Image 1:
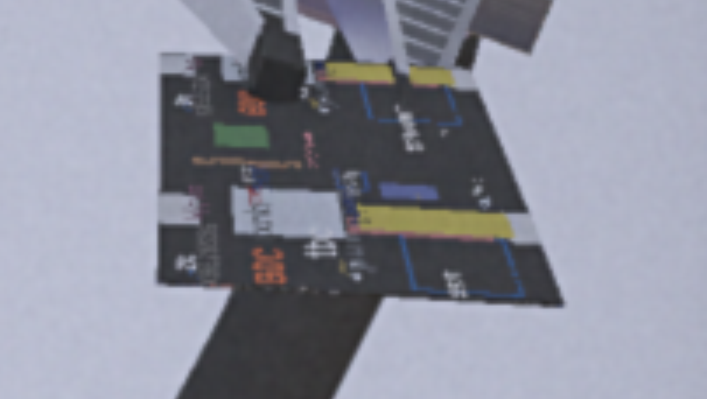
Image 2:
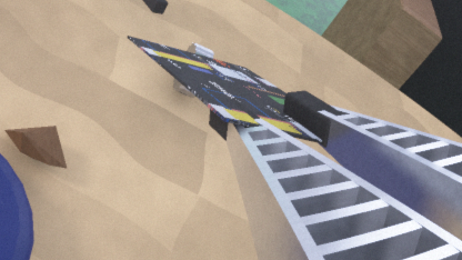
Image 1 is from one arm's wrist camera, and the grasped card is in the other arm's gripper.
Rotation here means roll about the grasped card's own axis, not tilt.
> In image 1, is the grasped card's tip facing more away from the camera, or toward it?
toward
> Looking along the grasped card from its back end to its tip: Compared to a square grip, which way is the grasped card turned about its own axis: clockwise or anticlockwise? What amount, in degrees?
17° clockwise
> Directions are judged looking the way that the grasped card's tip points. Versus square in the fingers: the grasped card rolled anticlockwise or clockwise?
clockwise
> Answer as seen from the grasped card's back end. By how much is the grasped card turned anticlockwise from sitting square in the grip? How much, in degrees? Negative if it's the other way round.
-17
